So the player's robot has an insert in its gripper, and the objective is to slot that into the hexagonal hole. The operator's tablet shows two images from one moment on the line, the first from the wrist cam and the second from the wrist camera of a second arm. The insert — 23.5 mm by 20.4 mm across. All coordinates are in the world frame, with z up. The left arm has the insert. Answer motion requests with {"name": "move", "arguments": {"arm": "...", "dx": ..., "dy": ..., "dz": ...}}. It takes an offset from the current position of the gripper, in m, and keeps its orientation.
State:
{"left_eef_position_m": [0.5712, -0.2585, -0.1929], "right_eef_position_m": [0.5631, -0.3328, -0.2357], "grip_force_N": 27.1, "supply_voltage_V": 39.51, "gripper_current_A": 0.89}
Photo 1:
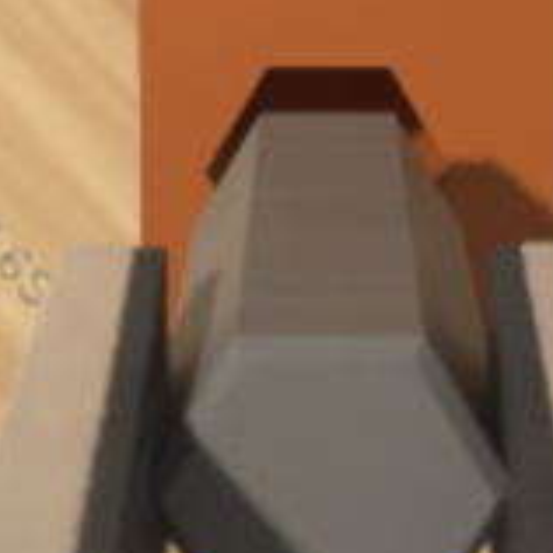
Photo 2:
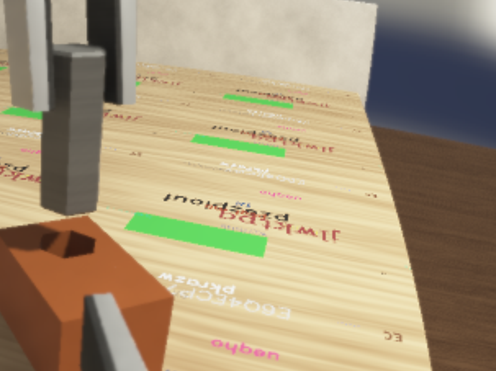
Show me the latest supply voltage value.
39.51 V

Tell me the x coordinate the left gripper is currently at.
0.5712 m
